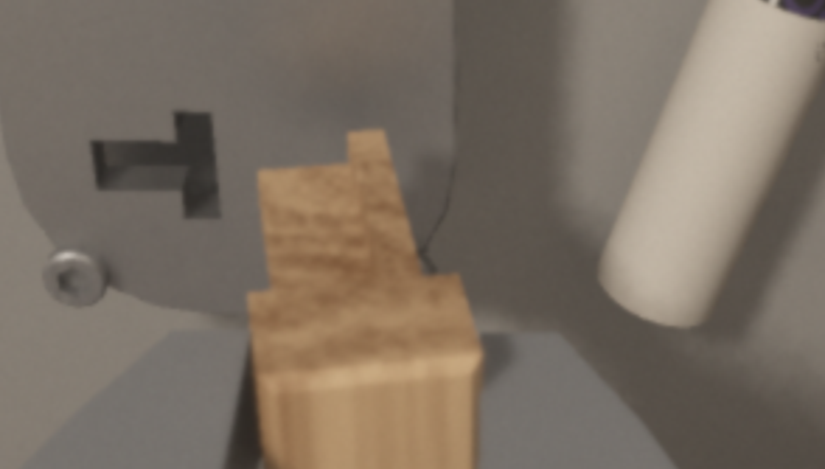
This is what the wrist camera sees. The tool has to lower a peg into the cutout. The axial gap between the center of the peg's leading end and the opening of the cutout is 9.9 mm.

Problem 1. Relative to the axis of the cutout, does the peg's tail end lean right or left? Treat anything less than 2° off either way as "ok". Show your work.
Tip at (322, 189)
30 mm back along its center line: (359, 378)
If it were straight, that would be at (291, 378)
The difference has a component of 65.6 px right
At about 12.47 px/mm, that's 65.6 / 12.47 = 5.3 mm
Its tail end leans asin(5.3 / 30) = 10° that way, so its tip points left
Final answer: right

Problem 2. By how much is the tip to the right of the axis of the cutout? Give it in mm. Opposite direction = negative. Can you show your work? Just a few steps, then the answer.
Tip at (322, 189), cutout at (155, 166)
Gap along the axis ≈ 9.9 mm
Pushed straight in, it lands at (330, 139)
Its miss has a component of 163.9 px right
Scale that way ≈ 10.17 px/mm
Offset = 163.9 / 10.17 = 16.1 mm
Final answer: 16.1

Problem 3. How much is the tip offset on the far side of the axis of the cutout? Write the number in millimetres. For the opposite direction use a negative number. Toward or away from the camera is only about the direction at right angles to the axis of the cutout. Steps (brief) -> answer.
Tip at (322, 189), cutout at (155, 166)
Gap along the axis ≈ 9.9 mm
Pushed straight in, it lands at (330, 139)
Its miss has a component of 69.9 px to the near side
Scale that way ≈ 8.7 px/mm
Offset = 69.9 / 8.7 = 8.0 mm
Final answer: -8.0
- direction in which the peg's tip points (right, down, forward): [-0.18, -0.57, 0.80]
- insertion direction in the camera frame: [0.00, -0.58, 0.82]
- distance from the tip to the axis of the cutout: 18.0 mm
